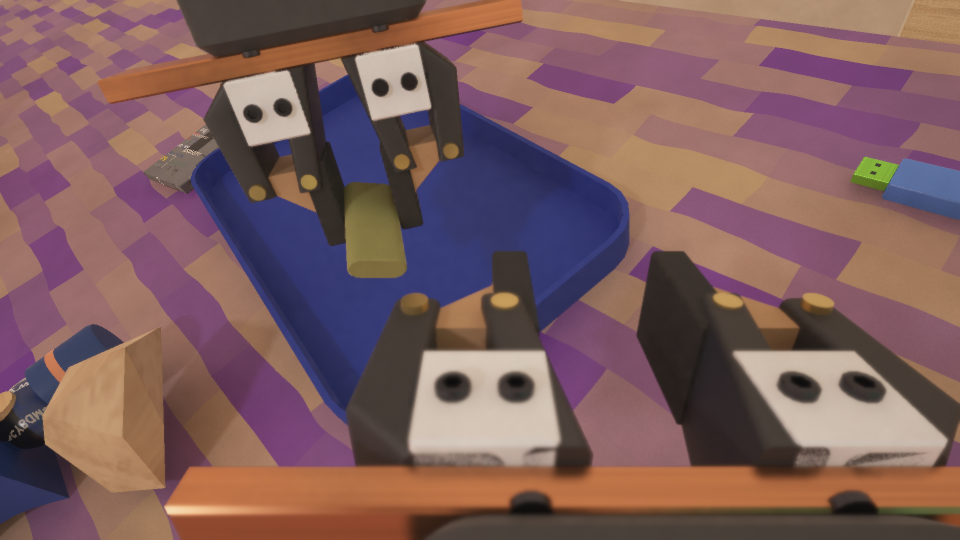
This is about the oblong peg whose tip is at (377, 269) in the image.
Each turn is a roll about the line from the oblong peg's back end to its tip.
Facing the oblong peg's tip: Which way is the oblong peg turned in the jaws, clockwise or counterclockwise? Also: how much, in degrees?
clockwise, 19.7°
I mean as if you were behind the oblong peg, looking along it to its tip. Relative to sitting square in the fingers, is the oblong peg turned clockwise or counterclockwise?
counterclockwise
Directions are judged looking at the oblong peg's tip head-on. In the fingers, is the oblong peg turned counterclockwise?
no
